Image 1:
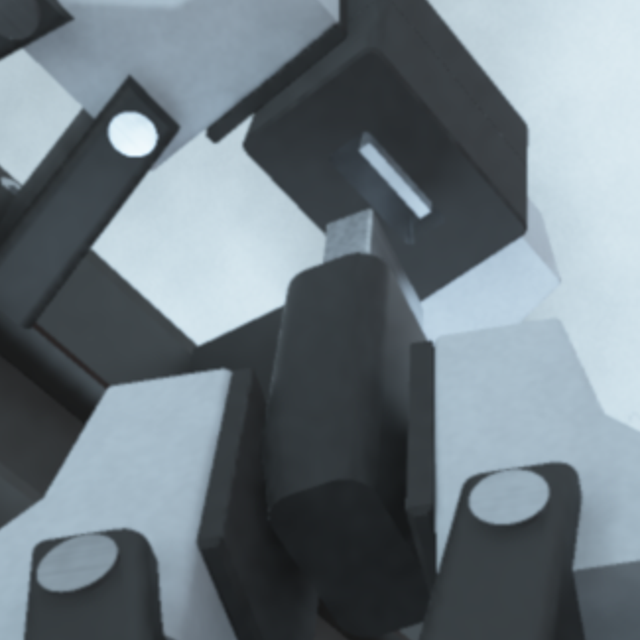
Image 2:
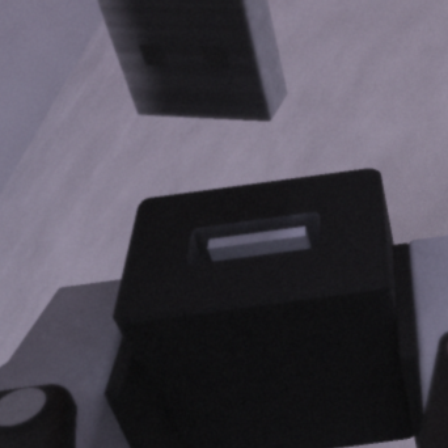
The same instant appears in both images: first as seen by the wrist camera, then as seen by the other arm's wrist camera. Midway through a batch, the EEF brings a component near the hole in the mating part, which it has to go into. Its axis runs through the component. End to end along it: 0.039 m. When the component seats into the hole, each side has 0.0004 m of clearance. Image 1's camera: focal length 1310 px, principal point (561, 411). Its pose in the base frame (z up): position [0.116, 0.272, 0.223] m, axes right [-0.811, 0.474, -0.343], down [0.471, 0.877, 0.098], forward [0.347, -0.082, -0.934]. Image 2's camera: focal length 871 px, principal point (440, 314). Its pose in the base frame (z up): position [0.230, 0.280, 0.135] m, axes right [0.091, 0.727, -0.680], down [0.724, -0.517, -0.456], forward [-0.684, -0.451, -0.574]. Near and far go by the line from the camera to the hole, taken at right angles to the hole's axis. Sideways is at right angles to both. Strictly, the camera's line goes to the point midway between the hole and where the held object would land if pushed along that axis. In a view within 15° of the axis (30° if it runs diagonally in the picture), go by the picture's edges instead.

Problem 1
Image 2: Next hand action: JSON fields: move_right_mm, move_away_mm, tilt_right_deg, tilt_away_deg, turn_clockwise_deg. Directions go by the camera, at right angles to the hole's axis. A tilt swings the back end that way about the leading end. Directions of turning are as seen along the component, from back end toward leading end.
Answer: {"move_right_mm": -0.3, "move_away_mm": 0.0, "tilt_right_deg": -2, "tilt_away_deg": -2, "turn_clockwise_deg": -16}
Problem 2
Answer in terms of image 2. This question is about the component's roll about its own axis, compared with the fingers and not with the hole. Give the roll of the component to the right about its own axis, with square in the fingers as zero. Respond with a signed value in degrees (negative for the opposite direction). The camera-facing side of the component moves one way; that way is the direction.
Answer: 12
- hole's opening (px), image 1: (388, 189)
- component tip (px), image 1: (376, 268)
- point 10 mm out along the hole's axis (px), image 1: (378, 239)
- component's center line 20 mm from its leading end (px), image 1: (368, 396)
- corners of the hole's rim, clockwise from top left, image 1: (326, 157), (366, 129), (447, 220), (408, 246)
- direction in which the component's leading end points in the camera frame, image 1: [-0.08, -0.61, 0.79]
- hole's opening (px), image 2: (254, 237)
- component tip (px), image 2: (213, 105)
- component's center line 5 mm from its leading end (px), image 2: (197, 50)
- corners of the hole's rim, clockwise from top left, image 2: (191, 228), (319, 211), (319, 246), (186, 264)
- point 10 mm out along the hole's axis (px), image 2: (225, 153)
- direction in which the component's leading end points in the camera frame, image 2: [0.07, 0.72, 0.69]
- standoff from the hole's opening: 14.9 mm
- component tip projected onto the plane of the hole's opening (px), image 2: (257, 236)
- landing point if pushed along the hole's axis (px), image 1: (390, 191)
